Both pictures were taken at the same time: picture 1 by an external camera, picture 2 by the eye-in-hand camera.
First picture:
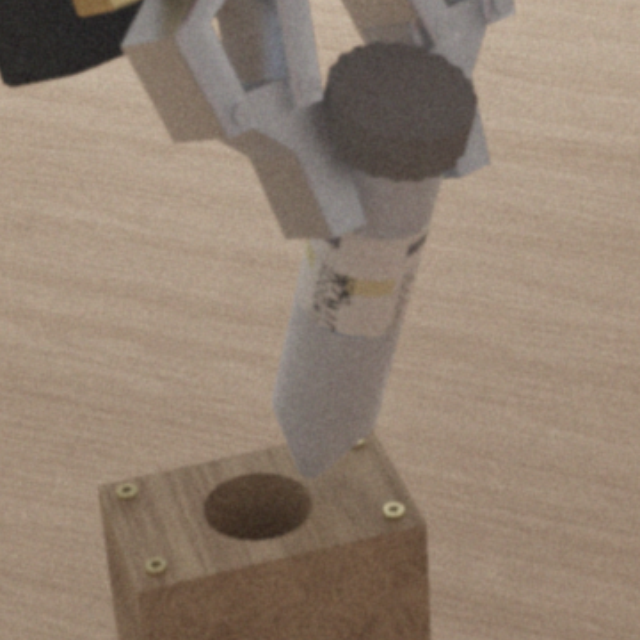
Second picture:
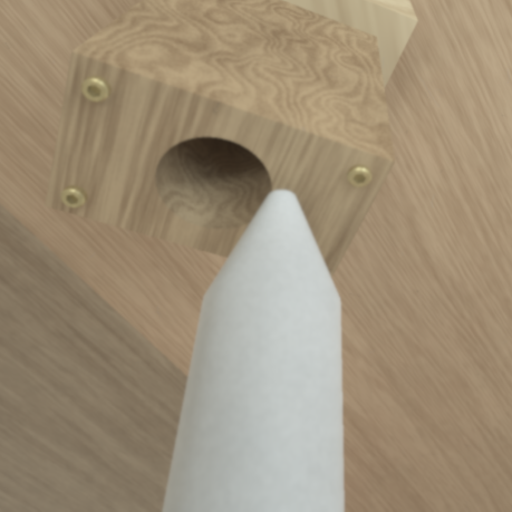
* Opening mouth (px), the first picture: [257, 506]
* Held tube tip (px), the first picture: [309, 468]
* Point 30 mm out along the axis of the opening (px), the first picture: [248, 392]
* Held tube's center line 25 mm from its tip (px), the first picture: [328, 391]
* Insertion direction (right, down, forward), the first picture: [0.08, 0.85, 0.52]
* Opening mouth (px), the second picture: [214, 185]
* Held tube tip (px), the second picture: [281, 198]
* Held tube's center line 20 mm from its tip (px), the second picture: [273, 300]
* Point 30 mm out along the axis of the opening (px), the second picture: [162, 315]
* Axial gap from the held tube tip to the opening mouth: 3.2 mm
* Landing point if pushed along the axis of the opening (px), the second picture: [283, 187]
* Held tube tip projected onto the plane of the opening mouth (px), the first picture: [310, 479]
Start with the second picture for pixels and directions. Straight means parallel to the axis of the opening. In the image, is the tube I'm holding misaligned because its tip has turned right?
No
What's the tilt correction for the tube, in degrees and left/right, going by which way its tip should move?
7° right
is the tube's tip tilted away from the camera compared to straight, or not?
no
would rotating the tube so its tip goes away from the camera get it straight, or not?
yes
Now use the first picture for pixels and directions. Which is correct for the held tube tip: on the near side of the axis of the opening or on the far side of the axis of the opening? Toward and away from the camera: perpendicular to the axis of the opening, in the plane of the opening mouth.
Far side
